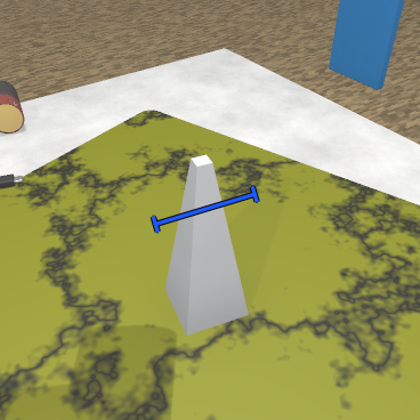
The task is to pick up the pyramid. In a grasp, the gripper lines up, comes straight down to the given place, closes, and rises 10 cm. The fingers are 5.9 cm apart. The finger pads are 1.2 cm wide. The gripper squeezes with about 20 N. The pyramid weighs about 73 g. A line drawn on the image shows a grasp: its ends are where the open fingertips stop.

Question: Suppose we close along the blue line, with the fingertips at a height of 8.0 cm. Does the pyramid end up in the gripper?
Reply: Yes
